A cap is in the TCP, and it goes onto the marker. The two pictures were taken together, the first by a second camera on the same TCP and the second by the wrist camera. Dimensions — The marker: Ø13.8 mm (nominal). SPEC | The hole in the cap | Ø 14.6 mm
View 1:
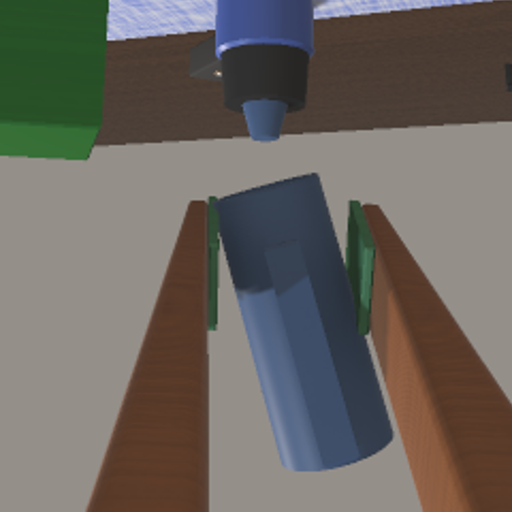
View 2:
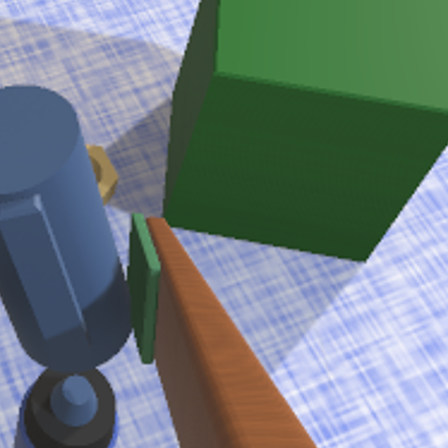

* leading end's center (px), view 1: [264, 187]
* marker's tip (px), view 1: [264, 138]
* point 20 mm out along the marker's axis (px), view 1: [265, 276]
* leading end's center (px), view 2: [74, 318]
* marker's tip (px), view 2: [77, 389]
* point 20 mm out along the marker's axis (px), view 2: [92, 335]
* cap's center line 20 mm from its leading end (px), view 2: [44, 234]
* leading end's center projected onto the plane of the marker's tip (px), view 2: [71, 333]
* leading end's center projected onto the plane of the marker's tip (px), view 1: [264, 149]
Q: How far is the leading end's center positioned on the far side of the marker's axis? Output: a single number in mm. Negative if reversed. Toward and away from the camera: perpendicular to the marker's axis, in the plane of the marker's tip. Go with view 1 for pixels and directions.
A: +8.2
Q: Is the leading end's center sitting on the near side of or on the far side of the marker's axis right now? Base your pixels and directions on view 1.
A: far side
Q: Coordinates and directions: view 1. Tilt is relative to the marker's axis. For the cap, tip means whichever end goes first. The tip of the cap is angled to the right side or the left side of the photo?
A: It is angled to the left side.
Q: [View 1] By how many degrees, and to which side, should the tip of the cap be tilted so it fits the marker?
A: 16° to the right
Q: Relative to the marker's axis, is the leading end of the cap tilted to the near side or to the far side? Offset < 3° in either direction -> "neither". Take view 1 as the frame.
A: near side
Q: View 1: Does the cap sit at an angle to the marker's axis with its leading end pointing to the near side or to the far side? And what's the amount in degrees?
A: 12° to the near side
